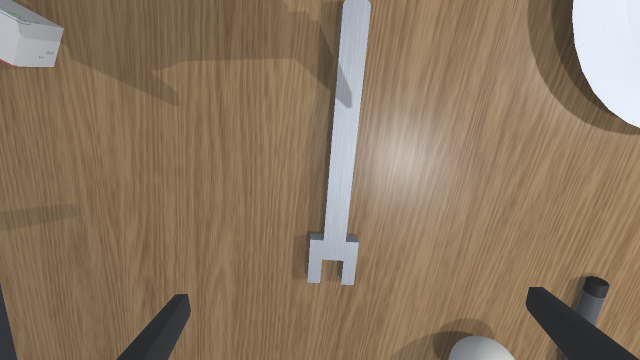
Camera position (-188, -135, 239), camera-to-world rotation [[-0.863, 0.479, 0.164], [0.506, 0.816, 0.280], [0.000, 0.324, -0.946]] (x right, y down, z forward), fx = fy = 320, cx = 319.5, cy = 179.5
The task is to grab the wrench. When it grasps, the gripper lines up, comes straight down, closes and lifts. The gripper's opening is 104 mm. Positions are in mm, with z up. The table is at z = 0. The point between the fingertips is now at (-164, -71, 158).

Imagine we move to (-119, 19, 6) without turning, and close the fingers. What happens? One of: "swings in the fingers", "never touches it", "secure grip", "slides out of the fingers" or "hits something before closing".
swings in the fingers

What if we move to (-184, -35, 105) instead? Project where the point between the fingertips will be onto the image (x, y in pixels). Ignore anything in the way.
(416, 262)

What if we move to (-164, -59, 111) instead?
(358, 248)
